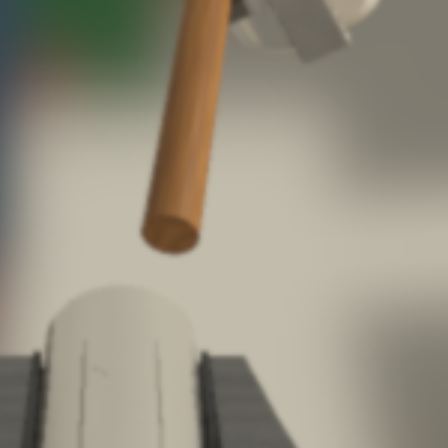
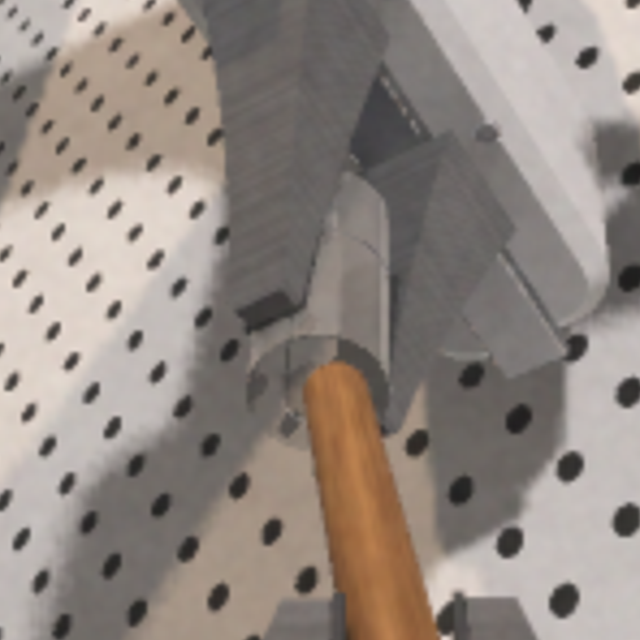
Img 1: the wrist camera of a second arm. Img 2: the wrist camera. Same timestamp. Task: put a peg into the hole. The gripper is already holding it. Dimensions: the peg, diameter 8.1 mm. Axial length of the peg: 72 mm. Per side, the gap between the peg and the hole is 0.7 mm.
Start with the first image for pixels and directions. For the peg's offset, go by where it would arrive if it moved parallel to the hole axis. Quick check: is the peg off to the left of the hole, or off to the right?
It's off to the right.

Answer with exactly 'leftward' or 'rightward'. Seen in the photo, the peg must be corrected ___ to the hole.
leftward

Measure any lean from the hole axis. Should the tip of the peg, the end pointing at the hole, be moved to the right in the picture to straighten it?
Yes

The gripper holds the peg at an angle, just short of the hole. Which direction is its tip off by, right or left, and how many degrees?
Left, 10 degrees

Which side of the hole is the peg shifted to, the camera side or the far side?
The camera side, 7 mm.

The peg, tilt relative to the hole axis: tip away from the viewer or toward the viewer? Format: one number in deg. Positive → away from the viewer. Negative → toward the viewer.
13
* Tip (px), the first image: [170, 235]
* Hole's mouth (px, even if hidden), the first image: [120, 345]
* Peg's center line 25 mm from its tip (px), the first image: [189, 110]
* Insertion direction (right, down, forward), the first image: [0.00, 0.40, -0.91]
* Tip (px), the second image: [335, 394]
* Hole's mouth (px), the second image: [318, 394]
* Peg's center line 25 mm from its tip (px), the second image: [354, 479]
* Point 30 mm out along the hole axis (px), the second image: [308, 549]
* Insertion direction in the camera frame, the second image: [0.00, -0.41, 0.91]
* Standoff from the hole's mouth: 13 mm
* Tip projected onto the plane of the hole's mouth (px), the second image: [338, 334]
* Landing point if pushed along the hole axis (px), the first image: [174, 299]
